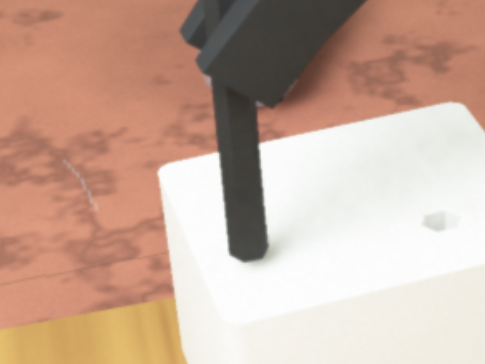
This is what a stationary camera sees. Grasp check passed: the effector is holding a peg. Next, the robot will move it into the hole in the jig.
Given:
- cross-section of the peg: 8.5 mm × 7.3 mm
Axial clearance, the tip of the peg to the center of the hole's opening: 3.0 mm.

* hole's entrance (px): [441, 220]
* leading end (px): [248, 252]
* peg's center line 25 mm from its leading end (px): [238, 147]
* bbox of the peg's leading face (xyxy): [231, 242, 266, 262]
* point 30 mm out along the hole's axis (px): [433, 95]
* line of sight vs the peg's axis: 55.9°
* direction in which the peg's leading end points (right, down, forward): [0.02, 0.89, 0.46]
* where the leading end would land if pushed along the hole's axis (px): [250, 265]
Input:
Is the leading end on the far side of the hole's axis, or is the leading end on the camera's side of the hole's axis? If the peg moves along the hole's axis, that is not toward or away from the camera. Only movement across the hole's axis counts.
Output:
camera's side
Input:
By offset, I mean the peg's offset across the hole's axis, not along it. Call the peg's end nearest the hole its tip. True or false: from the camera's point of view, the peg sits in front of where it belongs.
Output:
True
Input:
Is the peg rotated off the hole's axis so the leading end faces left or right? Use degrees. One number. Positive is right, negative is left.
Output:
-0.9
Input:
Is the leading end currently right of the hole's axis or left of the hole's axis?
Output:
left
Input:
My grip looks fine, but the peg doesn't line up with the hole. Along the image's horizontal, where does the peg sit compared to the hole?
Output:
To the left of it.
